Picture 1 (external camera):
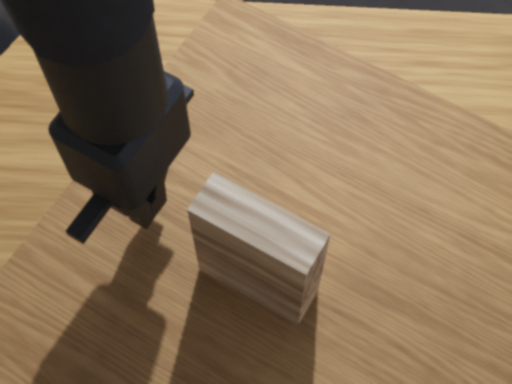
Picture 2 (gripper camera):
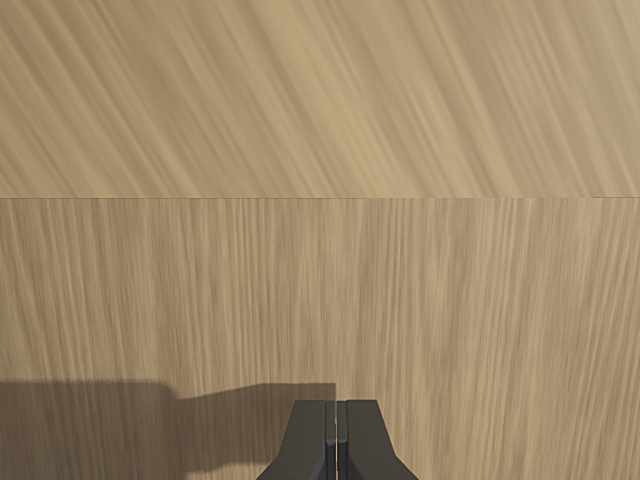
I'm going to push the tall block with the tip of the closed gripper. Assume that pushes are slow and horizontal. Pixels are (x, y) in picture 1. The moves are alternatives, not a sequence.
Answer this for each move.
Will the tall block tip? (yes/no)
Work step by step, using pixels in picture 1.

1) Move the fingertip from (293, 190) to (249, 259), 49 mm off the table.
Center of mass: (258, 253)
The push is 49 mm up, and the edge of the base is 11 mm past the center of mass.
Tipping takes table friction over about 0.2, and most tables have more.
Answer: yes

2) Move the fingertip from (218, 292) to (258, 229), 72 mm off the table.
Center of mass: (258, 253)
The push is 72 mm up, and the edge of the base is 11 mm past the center of mass.
Tipping takes table friction over about 0.2, and most tables have more.
Answer: yes

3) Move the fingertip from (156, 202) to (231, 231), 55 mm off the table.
Center of mass: (258, 253)
The push is 55 mm up, and the edge of the base is 32 mm past the center of mass.
Tipping takes table friction over about 0.6, and most tables have less.
Answer: no

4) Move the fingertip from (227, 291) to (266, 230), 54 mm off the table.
Center of mass: (258, 253)
The push is 54 mm up, and the edge of the base is 11 mm past the center of mass.
Tipping takes table friction over about 0.2, and most tables have more.
Answer: yes

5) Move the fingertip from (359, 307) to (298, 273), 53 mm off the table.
Center of mass: (258, 253)
The push is 53 mm up, and the edge of the base is 32 mm past the center of mass.
Tipping takes table friction over about 0.6, and most tables have less.
Answer: no

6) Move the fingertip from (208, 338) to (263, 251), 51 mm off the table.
Center of mass: (258, 253)
The push is 51 mm up, and the edge of the base is 12 mm past the center of mass.
Tipping takes table friction over about 0.2, and most tables have more.
Answer: yes
